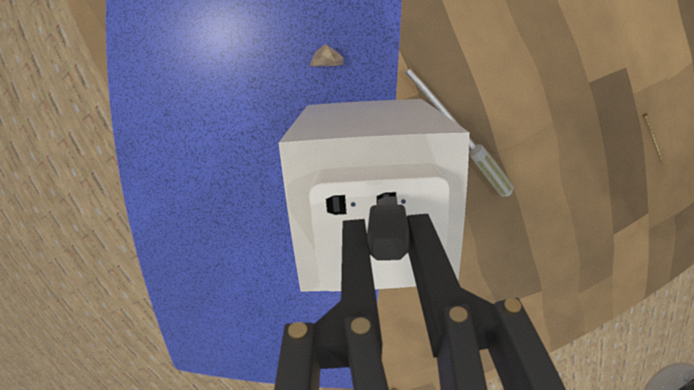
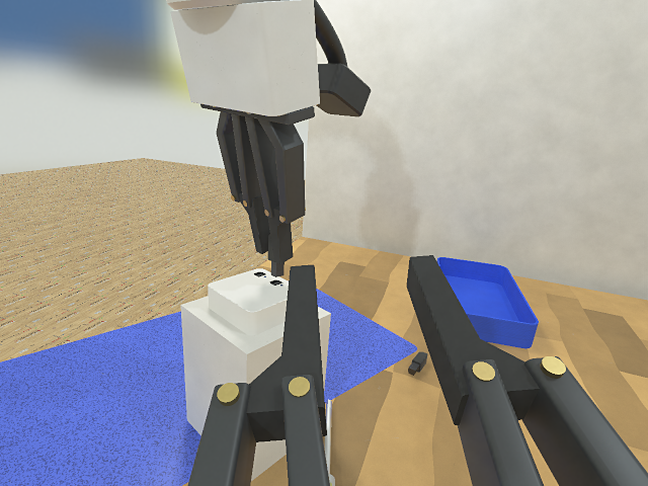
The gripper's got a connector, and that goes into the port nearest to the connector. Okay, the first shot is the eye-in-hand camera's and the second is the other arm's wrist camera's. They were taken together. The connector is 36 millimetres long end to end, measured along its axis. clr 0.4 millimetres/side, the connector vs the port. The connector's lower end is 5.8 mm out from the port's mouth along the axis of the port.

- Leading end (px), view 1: (387, 206)
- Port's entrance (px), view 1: (386, 202)
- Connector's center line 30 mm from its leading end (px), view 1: (388, 240)
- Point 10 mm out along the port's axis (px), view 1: (388, 213)
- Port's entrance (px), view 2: (275, 282)
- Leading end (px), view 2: (276, 275)
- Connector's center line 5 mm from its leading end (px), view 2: (277, 269)
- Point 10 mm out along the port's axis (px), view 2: (276, 270)
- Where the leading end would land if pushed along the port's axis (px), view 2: (276, 282)
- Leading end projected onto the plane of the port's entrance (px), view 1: (386, 200)
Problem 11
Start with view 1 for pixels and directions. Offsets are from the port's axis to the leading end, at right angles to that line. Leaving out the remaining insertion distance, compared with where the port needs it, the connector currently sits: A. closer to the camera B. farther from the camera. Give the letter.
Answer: A
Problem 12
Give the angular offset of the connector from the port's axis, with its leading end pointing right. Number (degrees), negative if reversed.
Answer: +4
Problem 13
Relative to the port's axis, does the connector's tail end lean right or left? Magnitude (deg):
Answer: Left, 4°
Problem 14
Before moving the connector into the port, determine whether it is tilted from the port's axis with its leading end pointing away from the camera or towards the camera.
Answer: Away
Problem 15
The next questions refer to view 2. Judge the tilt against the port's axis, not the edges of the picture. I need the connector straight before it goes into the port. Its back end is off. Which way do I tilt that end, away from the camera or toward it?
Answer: Toward the camera.
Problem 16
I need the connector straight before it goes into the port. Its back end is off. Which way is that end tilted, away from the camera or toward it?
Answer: Away from the camera.
